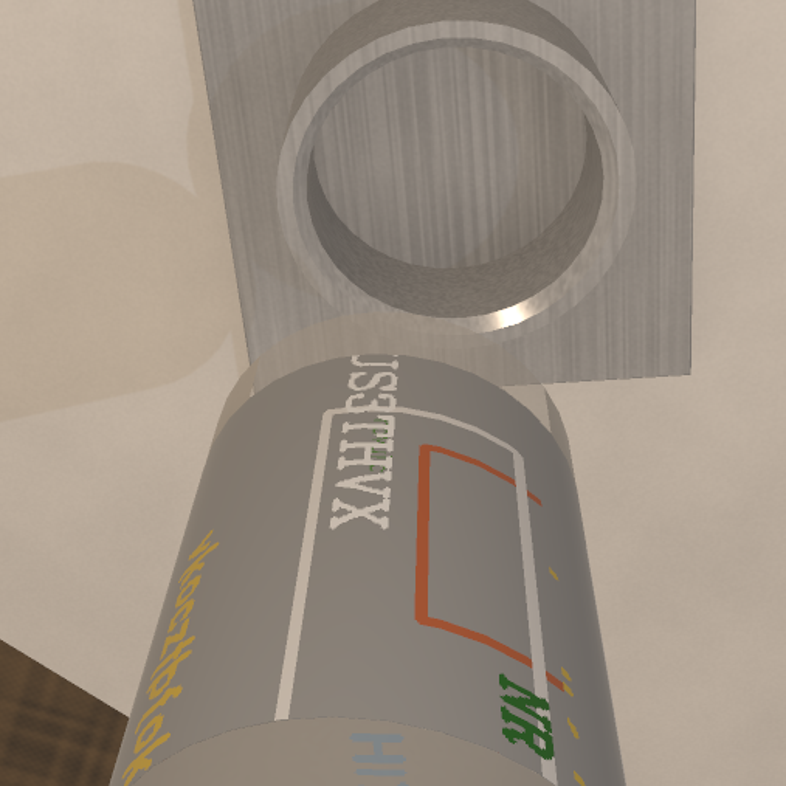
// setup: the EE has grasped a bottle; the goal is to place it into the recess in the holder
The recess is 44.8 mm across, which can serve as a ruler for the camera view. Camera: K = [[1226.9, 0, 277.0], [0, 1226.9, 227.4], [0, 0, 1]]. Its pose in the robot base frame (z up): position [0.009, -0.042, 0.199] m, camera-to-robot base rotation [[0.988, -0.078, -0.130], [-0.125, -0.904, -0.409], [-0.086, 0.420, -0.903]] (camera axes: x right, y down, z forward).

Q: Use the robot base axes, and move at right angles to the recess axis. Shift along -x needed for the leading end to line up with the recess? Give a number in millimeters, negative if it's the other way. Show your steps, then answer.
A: Move right ≈ 10.3 mm, along [1.00, -0.03, 0.00]
Move to the far side ≈ -15.9 mm, along [-0.03, -1.00, 0.00]
x: 10.3 × 1.0 + -15.9 × -0.03 = 10.8 mm
Final answer: -10.8

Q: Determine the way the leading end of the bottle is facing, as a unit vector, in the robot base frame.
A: [0.03, -0.01, -1.00]

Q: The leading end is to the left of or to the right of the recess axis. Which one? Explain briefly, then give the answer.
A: Leading end at (390, 459), recess at (453, 194)
Gap along the axis ≈ 44.9 mm
Pushed straight in, it lands at (390, 290)
Its miss has a component of 67.4 px left
Scale that way ≈ 6.54 px/mm
Offset = 67.4 / 6.54 = 10.3 mm
Final answer: Left

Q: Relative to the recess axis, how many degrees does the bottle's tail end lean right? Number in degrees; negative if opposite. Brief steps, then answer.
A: Leading end at (390, 459)
30 mm back along its center line: (379, 630)
If it were straight, that would be at (389, 633)
The difference has a component of 10.1 px left
At about 9.83 px/mm, that's 10.1 / 9.83 = 1.0 mm
Its tail end leans asin(1.0 / 30) = 2° that way, so its leading end points right
Final answer: -2

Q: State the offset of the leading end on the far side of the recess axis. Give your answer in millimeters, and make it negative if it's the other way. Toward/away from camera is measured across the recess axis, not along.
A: 15.9

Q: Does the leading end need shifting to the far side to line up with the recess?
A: No

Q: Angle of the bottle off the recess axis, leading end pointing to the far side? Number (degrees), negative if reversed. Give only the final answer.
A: 1

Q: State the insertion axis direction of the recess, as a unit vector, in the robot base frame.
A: [0.00, 0.00, -1.00]

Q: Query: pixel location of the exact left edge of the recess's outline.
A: (306, 202)

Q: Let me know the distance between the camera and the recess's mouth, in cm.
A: 18.7 cm

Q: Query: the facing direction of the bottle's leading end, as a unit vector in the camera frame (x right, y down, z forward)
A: [0.12, -0.41, 0.90]
